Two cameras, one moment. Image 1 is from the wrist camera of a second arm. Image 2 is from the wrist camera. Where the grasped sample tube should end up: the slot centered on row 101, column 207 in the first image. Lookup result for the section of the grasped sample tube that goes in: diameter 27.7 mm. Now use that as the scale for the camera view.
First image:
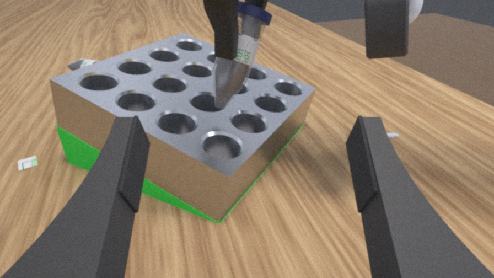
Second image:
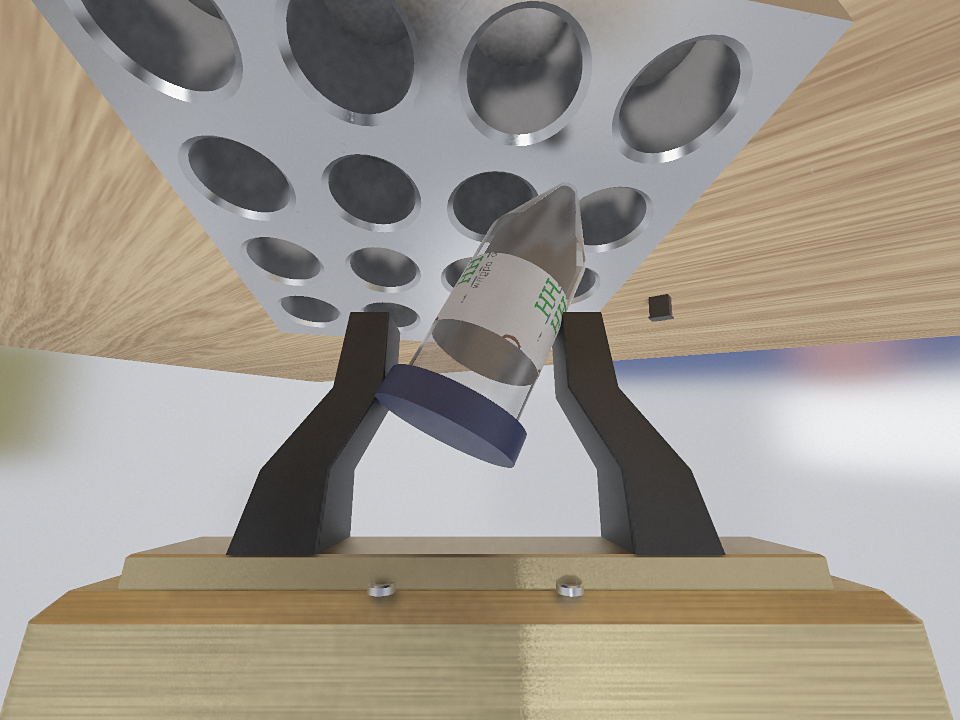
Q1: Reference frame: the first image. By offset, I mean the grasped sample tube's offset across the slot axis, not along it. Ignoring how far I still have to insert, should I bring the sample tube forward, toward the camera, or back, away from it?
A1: I should bring it back.
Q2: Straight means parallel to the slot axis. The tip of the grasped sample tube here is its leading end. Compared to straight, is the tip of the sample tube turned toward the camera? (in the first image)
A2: Yes
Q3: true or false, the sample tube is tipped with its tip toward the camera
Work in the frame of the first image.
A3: true
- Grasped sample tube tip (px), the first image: (219, 107)
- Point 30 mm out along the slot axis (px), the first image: (212, 70)
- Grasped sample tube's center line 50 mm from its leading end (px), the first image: (239, 45)
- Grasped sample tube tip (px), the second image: (566, 192)
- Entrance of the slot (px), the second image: (493, 211)
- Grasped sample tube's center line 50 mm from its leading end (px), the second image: (496, 329)
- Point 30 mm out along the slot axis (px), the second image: (495, 282)
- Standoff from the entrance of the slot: 11.7 mm
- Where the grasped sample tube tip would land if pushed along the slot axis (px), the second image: (562, 164)
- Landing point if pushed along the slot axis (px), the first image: (217, 119)
